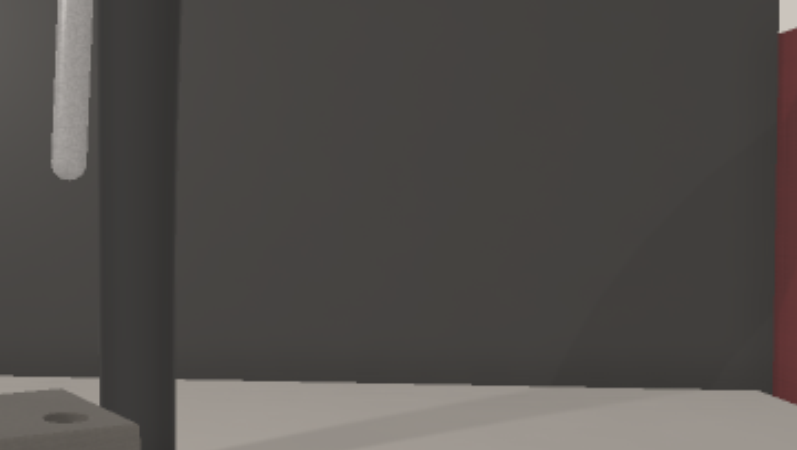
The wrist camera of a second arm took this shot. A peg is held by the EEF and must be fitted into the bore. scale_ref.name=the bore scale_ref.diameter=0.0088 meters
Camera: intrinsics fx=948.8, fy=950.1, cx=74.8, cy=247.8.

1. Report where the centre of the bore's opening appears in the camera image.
(66, 417)
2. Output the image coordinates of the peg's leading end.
(68, 179)
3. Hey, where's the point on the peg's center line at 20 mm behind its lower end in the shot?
(72, 73)
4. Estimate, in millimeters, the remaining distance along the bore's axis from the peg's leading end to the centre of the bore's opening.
44.0 mm
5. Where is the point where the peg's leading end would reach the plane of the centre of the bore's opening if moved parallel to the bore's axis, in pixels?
(71, 411)
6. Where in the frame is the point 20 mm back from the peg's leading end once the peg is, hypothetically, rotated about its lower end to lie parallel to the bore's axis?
(66, 72)
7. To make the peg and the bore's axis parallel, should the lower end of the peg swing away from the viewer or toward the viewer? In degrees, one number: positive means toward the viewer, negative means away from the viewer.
-2
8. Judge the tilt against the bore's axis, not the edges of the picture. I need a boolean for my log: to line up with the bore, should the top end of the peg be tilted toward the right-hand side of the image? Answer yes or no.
no
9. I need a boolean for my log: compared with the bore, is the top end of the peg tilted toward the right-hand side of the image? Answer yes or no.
yes
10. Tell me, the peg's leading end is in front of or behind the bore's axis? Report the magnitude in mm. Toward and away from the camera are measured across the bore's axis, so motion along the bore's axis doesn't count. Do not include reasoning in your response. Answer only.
Behind, 4.6 mm
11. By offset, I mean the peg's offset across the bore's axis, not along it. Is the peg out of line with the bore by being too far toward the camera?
No
